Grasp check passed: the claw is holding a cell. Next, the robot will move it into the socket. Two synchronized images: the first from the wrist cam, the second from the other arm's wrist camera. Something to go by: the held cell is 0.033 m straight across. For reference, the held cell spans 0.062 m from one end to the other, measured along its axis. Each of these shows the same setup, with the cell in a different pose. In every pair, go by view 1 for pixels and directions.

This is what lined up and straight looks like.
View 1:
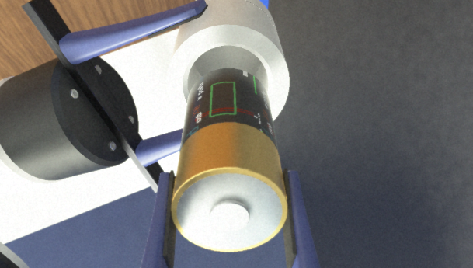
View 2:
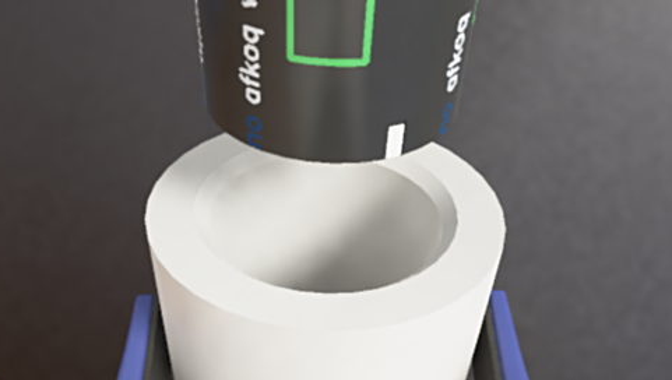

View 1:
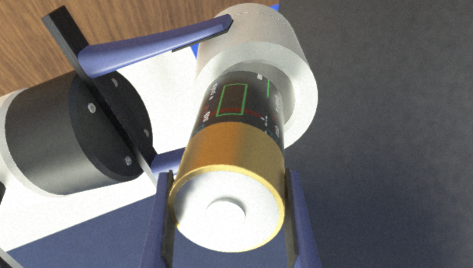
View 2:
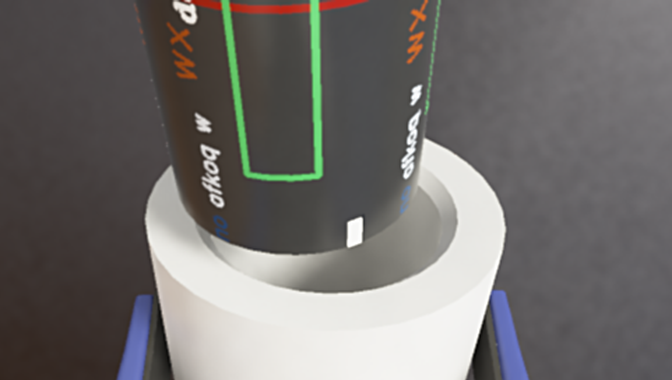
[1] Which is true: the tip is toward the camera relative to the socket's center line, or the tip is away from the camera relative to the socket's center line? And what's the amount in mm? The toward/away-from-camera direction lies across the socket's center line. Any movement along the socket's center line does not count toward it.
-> Toward, 3.0 mm
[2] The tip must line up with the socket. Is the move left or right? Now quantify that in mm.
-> Right, 5.2 mm
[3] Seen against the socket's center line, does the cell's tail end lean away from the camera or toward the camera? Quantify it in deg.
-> Toward, 1°
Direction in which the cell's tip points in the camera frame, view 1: [0.10, -0.64, 0.76]

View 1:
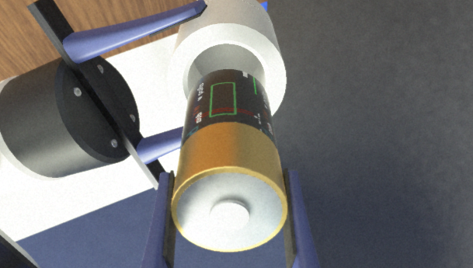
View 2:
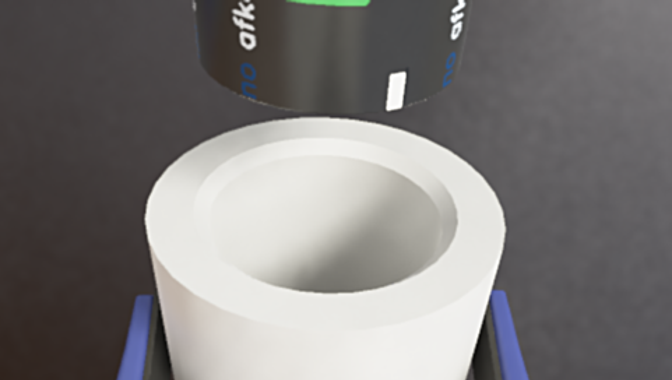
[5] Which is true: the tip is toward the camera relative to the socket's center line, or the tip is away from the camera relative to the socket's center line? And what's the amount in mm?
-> Toward, 0.7 mm
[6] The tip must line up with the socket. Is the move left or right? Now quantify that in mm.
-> Left, 0.5 mm
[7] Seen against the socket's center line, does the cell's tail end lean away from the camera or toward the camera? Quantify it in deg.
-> 0°
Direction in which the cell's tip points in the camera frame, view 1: [-0.01, -0.66, 0.75]

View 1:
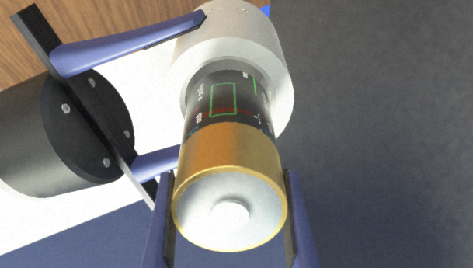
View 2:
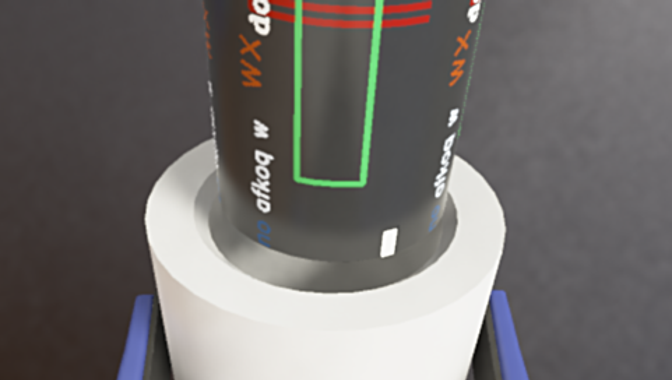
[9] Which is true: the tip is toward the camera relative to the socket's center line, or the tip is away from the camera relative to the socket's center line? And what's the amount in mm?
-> Away, 0.8 mm
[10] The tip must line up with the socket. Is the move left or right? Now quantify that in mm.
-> 0.0 mm
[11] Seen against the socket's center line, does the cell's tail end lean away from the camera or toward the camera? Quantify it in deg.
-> 0°
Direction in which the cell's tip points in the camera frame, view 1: [-0.01, -0.65, 0.76]
